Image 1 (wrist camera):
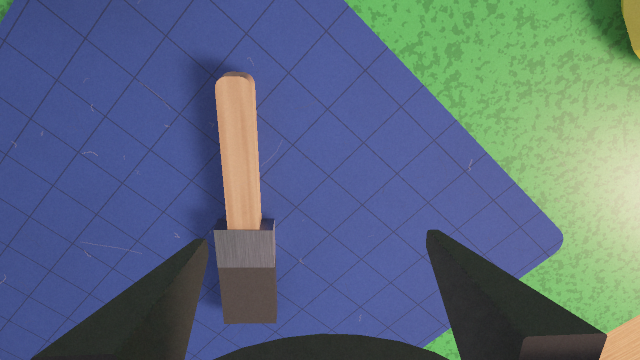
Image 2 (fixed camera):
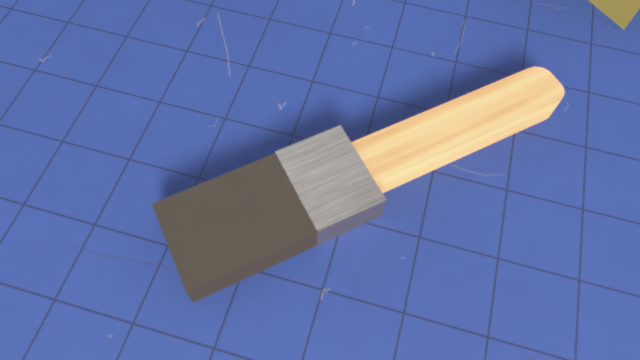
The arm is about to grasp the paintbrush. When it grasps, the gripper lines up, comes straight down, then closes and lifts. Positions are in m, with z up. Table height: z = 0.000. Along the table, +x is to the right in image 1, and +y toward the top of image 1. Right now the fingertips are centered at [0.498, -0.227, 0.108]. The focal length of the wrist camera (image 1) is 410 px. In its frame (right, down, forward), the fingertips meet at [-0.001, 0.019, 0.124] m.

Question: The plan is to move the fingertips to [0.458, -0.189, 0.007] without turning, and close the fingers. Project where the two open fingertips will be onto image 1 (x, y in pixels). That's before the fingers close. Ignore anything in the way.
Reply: [161, 61] and [297, 56]

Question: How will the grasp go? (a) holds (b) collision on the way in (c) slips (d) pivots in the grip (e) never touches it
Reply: e
